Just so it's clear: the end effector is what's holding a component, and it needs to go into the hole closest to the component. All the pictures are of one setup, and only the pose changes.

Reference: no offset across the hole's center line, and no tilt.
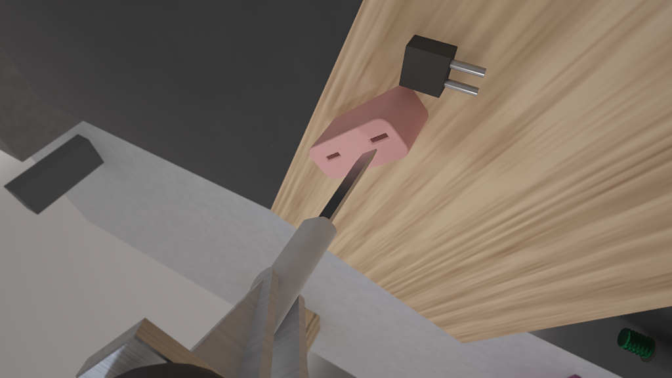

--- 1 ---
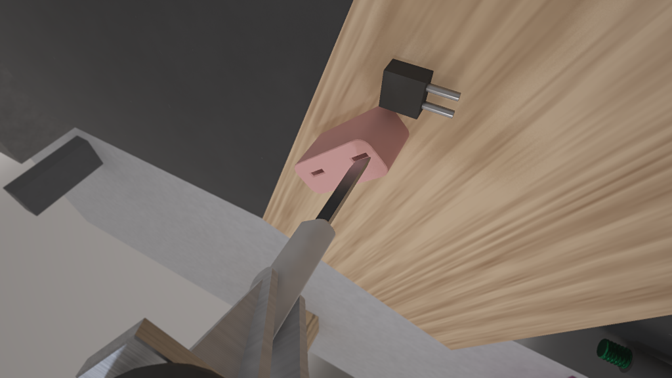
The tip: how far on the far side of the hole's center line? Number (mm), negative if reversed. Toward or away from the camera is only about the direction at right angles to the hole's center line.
-5
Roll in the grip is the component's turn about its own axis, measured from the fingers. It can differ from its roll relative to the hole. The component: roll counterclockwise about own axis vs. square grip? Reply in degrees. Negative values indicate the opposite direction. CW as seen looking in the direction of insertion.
-5
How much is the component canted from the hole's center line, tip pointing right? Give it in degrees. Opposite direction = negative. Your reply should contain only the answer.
0
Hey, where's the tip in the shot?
[363, 159]
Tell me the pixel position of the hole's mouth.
[359, 157]
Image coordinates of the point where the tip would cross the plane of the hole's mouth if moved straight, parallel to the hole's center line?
[365, 155]
